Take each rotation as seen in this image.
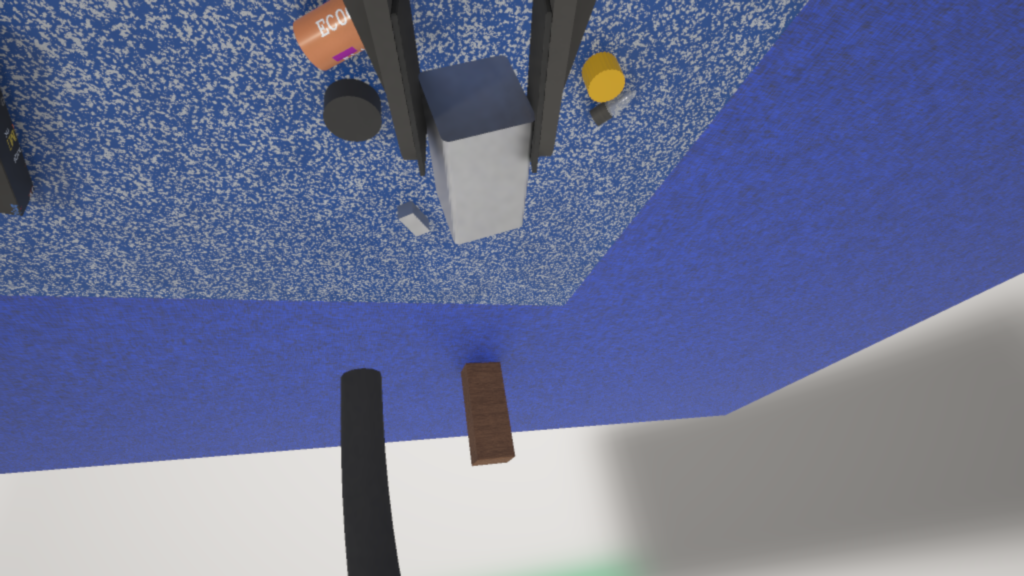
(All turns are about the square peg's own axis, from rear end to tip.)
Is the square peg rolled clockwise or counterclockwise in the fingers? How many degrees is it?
counterclockwise, 16 degrees
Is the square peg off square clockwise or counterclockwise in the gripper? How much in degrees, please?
counterclockwise, 16 degrees
